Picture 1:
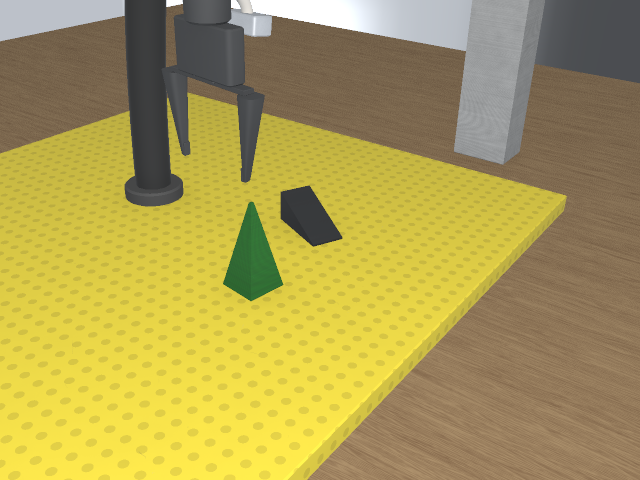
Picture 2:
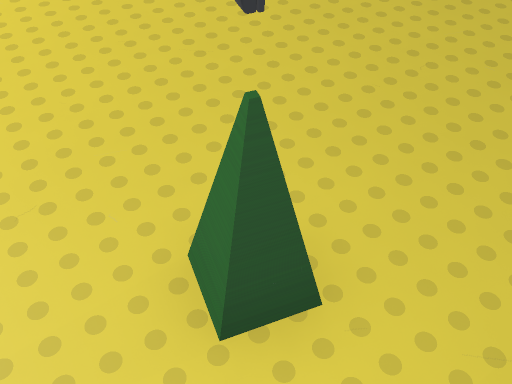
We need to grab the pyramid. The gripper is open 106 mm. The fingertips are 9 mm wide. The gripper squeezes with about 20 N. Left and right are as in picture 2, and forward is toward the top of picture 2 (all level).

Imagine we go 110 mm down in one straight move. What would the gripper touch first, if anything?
The pyramid
